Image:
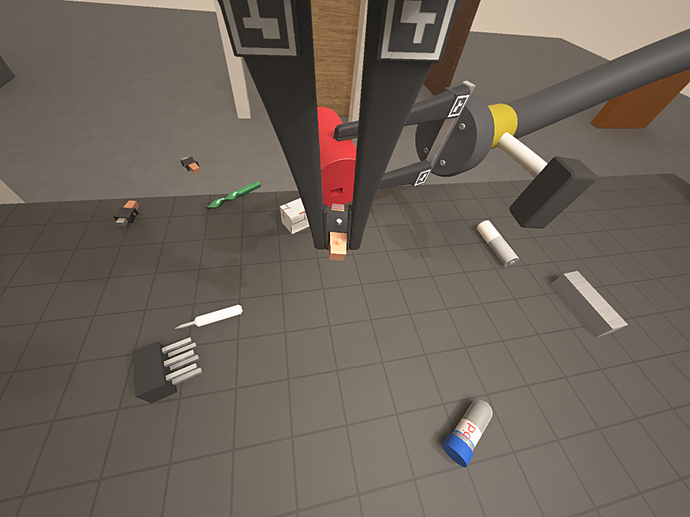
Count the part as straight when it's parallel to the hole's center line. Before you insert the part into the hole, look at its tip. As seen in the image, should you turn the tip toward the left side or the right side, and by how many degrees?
The left side, 17.8 degrees
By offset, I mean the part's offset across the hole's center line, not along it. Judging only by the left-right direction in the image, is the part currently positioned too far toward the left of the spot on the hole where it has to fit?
Yes
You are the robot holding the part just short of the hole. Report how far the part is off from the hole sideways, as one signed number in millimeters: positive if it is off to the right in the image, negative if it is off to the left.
-2.9 mm
